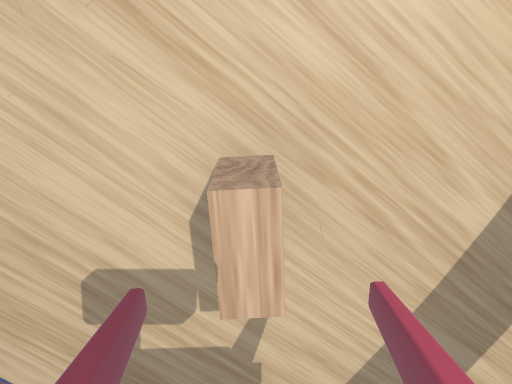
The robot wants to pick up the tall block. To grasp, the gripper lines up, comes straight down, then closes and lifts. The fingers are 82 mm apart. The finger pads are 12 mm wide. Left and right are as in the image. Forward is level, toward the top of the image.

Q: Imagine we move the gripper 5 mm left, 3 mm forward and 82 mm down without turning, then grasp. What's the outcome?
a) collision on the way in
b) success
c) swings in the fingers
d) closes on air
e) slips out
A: b

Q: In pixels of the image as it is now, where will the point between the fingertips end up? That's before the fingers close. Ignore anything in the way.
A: (247, 205)
